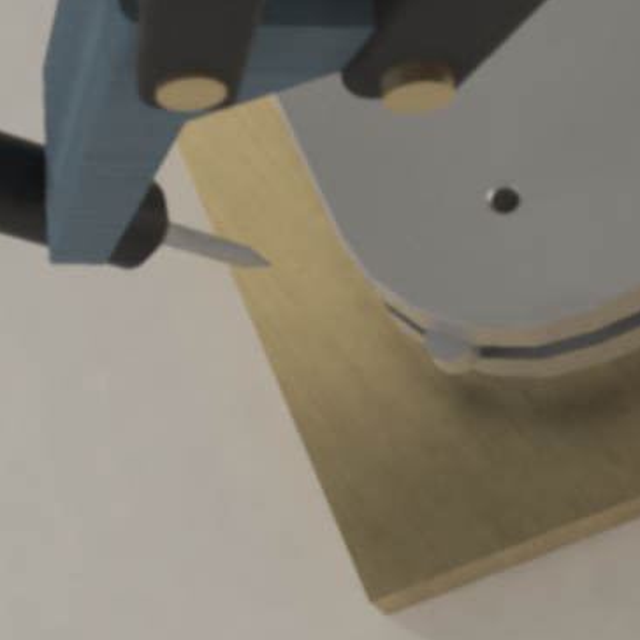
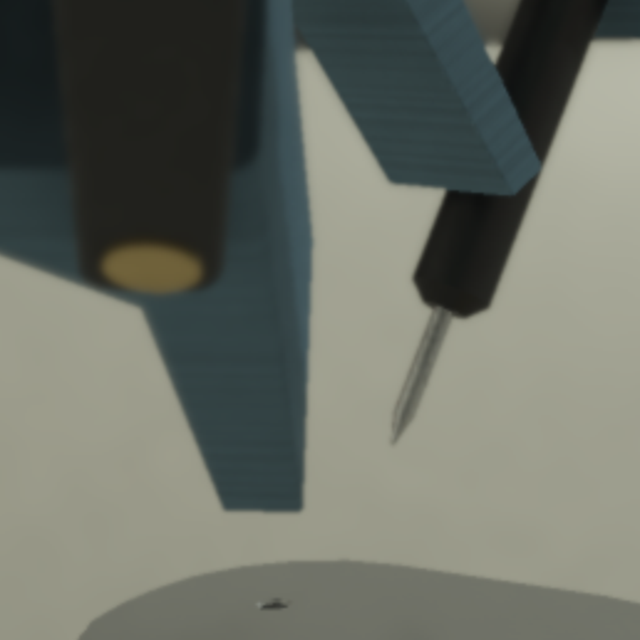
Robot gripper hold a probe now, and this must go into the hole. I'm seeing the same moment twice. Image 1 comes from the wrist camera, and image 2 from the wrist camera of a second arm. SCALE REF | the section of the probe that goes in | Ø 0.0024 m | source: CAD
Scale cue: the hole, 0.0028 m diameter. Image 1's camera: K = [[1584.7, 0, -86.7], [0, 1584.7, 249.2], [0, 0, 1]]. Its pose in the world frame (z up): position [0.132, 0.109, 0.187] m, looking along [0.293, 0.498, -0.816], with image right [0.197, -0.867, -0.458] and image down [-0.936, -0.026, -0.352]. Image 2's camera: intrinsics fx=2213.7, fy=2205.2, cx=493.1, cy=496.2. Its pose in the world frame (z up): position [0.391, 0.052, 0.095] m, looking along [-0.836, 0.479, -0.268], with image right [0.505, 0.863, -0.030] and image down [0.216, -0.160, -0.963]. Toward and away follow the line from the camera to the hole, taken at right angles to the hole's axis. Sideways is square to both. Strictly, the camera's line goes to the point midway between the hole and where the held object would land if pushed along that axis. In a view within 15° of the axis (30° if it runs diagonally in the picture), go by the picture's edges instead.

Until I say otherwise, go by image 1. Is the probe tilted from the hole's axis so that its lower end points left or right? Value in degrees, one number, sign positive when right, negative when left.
28
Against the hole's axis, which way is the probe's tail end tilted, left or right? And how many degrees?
Left, 28°
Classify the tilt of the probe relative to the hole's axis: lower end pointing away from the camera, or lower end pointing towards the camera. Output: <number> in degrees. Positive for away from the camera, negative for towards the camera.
-13
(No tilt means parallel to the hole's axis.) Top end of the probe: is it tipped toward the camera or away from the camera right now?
away
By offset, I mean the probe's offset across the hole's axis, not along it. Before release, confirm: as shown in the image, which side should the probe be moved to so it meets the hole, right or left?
Right
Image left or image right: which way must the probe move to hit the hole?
Image right
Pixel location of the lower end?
[270, 264]
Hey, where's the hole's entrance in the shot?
[504, 198]
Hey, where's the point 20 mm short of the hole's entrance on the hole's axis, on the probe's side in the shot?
[471, 118]
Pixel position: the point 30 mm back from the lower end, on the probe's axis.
[34, 192]
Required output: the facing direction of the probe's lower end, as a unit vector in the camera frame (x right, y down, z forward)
[0.84, 0.23, 0.49]
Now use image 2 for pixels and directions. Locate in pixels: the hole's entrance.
[274, 603]
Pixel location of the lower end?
[392, 445]
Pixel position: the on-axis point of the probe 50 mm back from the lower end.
[554, 22]
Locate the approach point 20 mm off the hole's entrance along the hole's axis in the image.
[262, 410]
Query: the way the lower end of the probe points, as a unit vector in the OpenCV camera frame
[-0.35, 0.93, -0.09]
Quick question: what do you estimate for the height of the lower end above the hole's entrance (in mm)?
10.9 mm
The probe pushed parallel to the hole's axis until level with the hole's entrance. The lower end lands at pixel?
[396, 541]
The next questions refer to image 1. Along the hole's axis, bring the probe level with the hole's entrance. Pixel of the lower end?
[298, 299]
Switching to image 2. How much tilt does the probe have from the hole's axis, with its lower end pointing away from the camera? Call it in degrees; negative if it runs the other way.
-19
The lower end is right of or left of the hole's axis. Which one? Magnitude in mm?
Right, 13.0 mm
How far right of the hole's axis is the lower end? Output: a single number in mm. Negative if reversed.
13.0
